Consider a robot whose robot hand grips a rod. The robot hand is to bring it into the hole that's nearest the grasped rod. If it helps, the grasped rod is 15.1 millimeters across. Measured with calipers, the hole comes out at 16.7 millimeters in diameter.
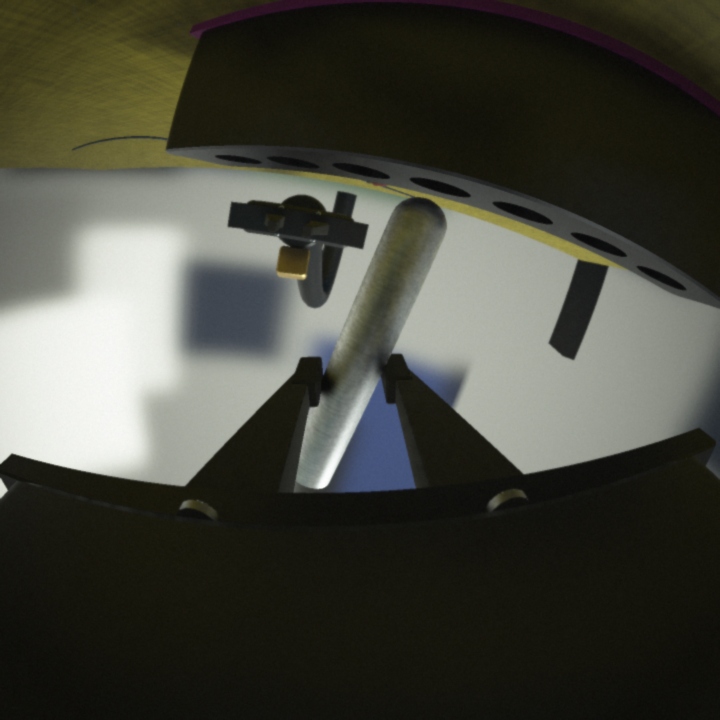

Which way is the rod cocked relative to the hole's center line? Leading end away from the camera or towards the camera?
Away

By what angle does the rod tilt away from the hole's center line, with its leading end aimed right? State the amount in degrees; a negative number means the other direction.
8

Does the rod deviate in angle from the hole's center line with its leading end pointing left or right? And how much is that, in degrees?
Right, 8 degrees

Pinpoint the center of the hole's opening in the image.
x=440, y=187

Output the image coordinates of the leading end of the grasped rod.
x=429, y=200

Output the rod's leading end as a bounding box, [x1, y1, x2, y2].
[423, 197, 434, 203]

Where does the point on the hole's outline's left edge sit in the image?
x=409, y=179

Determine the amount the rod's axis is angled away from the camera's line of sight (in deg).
77 degrees

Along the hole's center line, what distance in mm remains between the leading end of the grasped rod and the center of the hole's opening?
4 mm

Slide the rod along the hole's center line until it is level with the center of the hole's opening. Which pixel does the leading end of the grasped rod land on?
x=432, y=185

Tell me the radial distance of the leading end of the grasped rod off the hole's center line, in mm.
2 mm
